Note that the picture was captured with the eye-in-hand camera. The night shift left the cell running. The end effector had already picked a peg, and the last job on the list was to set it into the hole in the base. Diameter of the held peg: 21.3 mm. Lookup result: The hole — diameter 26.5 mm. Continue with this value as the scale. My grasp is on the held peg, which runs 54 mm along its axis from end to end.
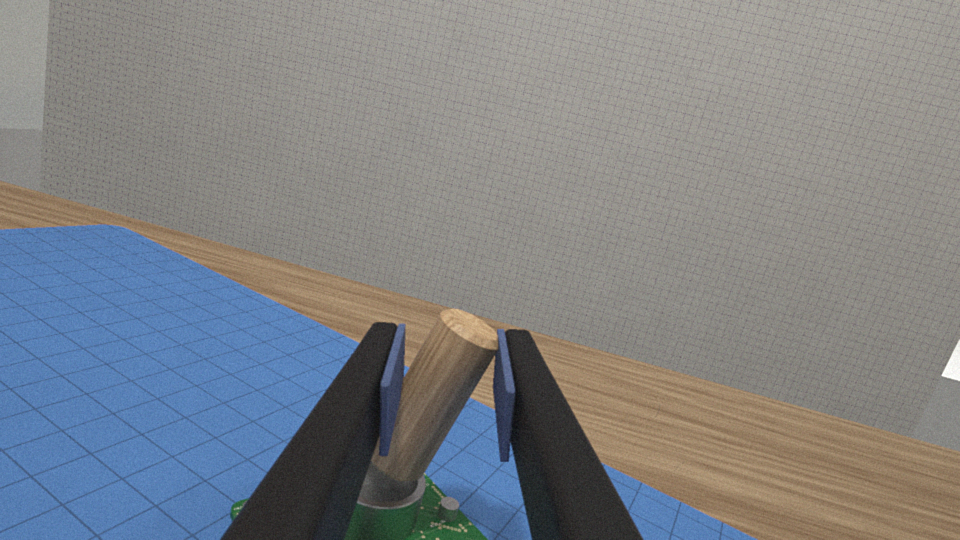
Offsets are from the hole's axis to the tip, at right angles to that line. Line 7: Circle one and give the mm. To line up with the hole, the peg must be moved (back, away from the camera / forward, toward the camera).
Back, away from the camera, 3.6 mm

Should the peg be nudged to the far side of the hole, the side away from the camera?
Yes

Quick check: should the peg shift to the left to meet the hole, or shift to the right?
It should shift to the left.

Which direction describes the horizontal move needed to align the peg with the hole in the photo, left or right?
Left

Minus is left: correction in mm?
-3.2 mm

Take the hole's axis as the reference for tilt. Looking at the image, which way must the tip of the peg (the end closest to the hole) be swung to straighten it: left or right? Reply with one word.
right

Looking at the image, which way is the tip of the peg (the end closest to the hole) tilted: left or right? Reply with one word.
left
